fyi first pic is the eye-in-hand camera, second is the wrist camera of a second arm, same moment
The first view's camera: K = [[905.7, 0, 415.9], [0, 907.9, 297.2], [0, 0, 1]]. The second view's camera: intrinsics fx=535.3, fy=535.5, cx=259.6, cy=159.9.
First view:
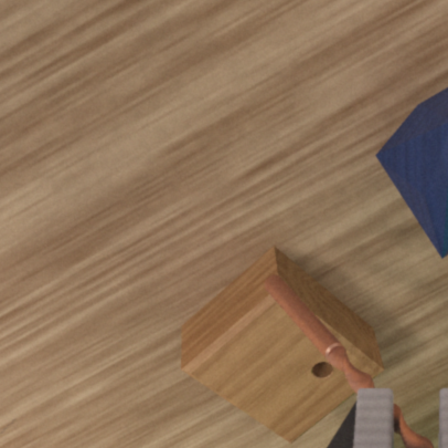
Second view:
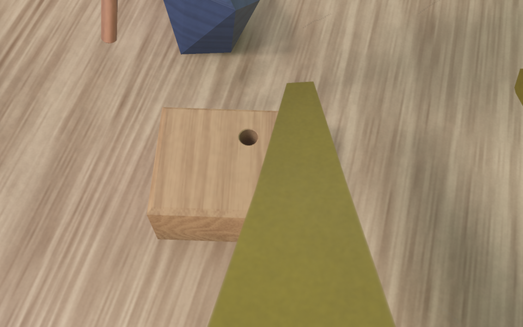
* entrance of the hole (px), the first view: (322, 370)
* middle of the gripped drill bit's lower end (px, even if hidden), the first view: (272, 282)
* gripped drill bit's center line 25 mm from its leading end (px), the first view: (325, 342)
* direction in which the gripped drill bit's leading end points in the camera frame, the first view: [-0.52, -0.46, 0.72]
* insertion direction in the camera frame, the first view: [-0.20, -0.57, 0.80]
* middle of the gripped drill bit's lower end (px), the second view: (108, 39)
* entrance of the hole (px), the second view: (248, 136)
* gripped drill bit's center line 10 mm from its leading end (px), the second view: (109, 5)
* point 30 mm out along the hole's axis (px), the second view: (247, 68)
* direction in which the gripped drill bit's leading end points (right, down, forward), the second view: [-0.20, 0.69, 0.69]
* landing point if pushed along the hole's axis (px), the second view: (123, 80)
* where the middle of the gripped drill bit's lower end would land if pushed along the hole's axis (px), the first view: (266, 238)

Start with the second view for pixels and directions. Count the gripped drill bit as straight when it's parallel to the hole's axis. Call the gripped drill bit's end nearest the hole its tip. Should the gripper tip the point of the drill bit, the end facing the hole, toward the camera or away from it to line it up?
Away from it

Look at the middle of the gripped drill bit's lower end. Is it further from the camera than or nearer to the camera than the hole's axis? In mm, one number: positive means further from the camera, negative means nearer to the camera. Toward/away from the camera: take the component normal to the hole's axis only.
+27

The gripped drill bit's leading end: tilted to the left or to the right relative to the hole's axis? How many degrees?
15° left

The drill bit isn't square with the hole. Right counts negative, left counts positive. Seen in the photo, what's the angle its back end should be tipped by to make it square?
15°

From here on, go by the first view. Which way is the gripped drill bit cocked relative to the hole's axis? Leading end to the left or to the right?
left

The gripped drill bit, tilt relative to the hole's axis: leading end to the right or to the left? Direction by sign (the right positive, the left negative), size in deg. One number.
-20
